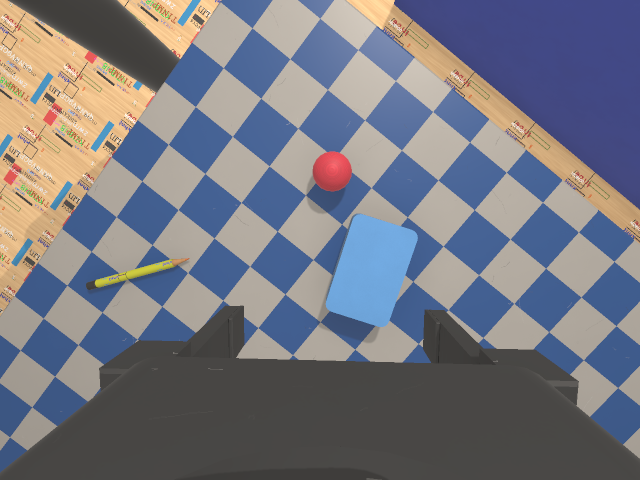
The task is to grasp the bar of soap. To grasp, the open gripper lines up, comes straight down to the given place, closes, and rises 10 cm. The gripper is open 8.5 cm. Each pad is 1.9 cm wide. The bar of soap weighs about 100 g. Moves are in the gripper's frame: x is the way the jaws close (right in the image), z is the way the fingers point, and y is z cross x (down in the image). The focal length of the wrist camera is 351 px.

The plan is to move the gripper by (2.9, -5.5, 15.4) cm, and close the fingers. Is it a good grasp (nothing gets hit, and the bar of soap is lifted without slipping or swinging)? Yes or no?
No

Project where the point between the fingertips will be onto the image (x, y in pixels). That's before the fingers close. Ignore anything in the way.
(367, 207)

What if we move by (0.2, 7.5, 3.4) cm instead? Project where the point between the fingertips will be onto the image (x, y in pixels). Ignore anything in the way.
(334, 429)

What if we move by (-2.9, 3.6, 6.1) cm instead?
(289, 346)
